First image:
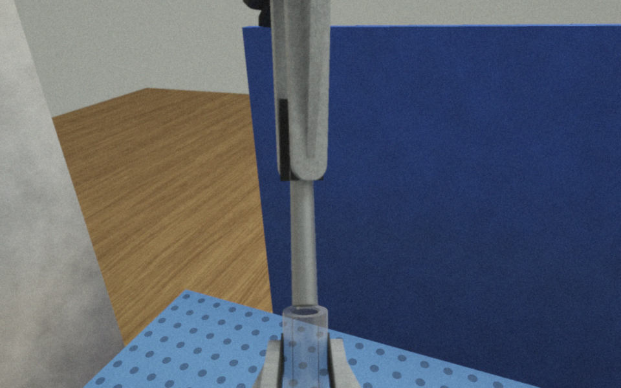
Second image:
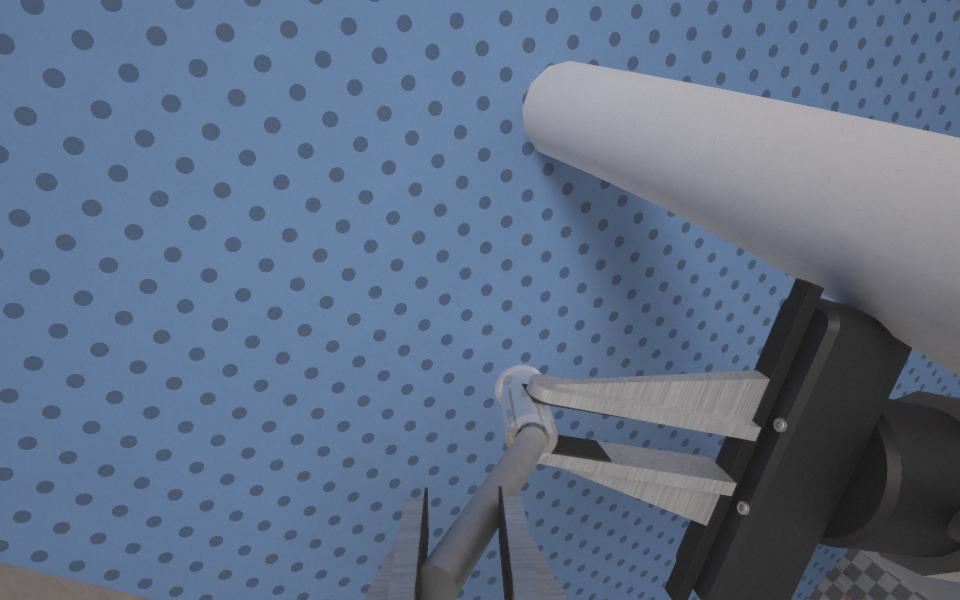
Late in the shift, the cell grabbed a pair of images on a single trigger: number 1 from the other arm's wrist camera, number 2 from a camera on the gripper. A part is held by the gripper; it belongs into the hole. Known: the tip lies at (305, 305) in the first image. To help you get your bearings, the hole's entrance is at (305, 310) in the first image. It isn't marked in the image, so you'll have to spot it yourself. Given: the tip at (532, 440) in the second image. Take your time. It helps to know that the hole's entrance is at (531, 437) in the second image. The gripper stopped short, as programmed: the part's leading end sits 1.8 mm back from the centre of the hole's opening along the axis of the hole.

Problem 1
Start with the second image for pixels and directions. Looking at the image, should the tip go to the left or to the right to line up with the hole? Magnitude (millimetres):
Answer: 0.0 mm

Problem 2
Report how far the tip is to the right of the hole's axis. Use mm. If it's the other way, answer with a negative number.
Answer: 0.0

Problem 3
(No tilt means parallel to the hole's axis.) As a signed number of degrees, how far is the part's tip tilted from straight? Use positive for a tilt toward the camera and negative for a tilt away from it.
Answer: -10°

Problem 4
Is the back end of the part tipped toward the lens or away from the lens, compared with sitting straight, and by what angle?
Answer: Toward the lens, 10°

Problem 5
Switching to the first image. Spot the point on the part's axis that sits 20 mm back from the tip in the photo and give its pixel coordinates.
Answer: (303, 250)

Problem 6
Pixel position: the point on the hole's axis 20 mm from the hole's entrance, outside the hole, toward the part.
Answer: (304, 254)

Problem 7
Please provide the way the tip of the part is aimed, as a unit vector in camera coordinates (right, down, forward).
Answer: [0.03, 0.94, -0.34]

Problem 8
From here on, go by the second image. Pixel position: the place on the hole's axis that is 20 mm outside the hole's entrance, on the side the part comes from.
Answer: (539, 471)

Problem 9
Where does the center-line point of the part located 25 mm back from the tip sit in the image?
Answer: (509, 474)

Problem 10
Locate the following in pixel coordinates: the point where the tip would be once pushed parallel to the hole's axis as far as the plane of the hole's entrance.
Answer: (531, 437)

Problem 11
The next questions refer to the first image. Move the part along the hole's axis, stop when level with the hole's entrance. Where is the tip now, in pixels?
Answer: (305, 310)
